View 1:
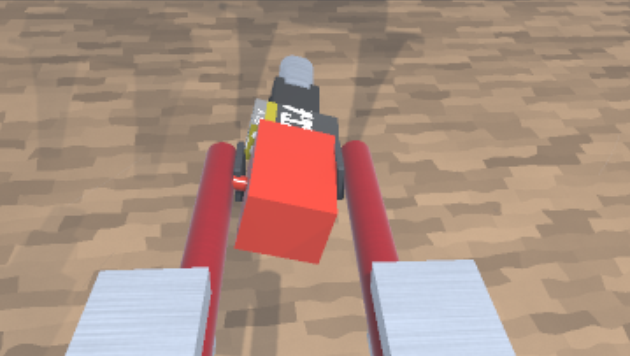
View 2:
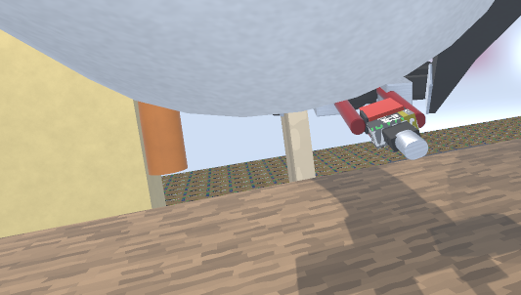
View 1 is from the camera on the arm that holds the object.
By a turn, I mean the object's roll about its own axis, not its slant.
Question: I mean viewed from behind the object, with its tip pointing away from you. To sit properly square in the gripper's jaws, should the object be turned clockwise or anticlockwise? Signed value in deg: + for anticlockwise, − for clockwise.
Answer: 14

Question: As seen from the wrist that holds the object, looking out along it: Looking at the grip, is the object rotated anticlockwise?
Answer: no

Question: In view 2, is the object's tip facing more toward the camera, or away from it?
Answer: toward
